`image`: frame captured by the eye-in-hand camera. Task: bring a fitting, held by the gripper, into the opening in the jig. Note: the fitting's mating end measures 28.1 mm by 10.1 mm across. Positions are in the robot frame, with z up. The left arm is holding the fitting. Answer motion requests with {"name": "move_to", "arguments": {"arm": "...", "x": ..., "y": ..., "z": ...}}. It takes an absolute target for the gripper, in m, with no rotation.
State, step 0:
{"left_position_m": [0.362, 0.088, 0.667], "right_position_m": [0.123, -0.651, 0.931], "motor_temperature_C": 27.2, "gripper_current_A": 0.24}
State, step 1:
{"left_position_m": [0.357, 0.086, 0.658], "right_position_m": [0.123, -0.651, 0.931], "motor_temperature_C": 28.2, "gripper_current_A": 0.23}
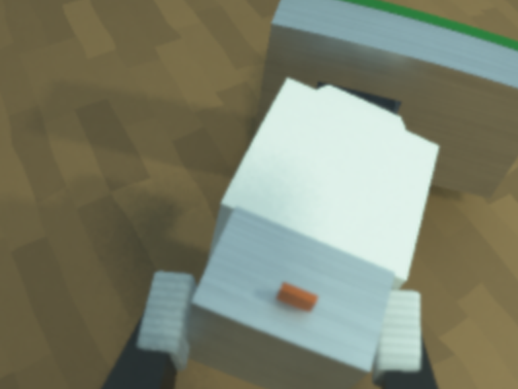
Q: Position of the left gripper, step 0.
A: [0.362, 0.088, 0.667]

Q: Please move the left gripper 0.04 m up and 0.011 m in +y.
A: {"name": "move_to", "arguments": {"arm": "left", "x": 0.357, "y": 0.097, "z": 0.698}}
